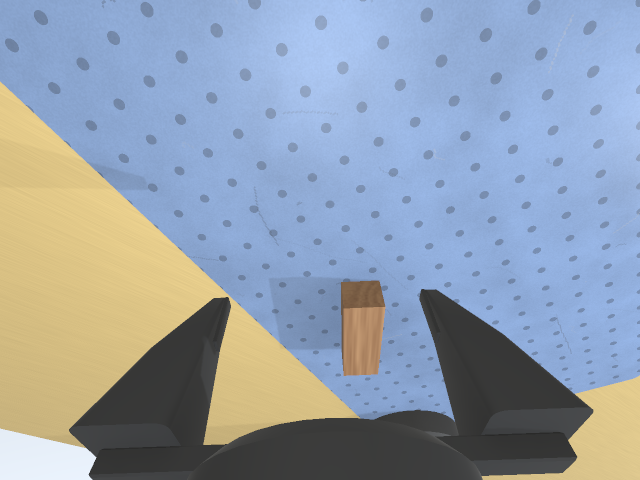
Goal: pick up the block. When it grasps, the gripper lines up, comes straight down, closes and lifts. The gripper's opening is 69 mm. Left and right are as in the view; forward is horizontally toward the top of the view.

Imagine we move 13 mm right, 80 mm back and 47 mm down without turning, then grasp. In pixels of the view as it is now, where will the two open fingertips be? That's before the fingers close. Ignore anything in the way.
(286, 333) and (398, 329)

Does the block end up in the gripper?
Yes

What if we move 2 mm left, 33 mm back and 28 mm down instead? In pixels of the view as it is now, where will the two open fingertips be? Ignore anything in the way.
(247, 306) and (388, 301)

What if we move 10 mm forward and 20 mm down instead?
(235, 246) and (411, 239)

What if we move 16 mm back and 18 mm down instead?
(244, 295) and (403, 288)

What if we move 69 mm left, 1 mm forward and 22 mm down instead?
(70, 262) and (237, 255)

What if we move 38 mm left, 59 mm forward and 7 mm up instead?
(27, 156) and (313, 144)

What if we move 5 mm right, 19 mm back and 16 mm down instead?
(256, 303) and (413, 297)

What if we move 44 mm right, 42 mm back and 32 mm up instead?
(352, 446) and (542, 439)

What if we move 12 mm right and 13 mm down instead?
(267, 276) and (442, 269)
